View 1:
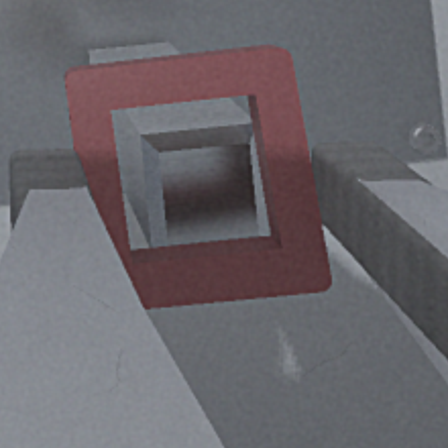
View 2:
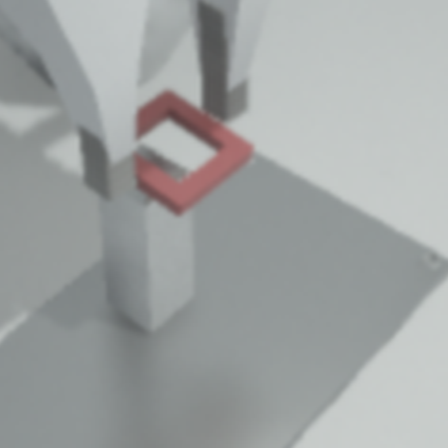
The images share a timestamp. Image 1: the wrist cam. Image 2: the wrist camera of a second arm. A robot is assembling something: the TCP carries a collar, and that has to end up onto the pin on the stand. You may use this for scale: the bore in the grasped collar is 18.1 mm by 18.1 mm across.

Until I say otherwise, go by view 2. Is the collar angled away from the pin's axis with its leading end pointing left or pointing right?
left
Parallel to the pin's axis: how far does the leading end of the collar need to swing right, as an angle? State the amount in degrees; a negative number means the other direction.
8
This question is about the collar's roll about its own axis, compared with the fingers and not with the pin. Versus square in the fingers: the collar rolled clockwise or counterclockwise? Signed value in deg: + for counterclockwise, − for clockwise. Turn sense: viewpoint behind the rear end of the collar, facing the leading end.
6
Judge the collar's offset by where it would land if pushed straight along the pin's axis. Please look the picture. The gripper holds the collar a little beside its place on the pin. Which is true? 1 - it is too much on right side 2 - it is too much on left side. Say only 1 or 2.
1
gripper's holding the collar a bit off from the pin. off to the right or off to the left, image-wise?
to the right
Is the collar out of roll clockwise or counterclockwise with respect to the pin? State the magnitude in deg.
counterclockwise, 1°
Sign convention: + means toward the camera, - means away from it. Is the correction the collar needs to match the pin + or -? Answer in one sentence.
The correction is -.
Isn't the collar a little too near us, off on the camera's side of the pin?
Yes
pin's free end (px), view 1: [209, 194]
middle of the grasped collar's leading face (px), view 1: [187, 168]
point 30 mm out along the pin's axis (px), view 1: [312, 339]
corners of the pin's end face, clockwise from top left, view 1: [158, 152], [249, 143], [259, 235], [168, 245]
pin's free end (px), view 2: [144, 168]
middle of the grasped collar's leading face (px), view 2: [171, 156]
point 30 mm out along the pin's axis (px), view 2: [139, 71]
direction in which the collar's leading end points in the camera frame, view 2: [-0.18, 0.76, 0.62]
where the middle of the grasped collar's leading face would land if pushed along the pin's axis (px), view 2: [172, 170]
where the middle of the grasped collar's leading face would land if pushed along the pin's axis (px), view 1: [177, 153]
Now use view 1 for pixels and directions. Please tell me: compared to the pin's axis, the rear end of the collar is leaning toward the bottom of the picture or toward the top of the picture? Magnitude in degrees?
up, 7°
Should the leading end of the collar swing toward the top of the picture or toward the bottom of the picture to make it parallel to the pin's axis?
up
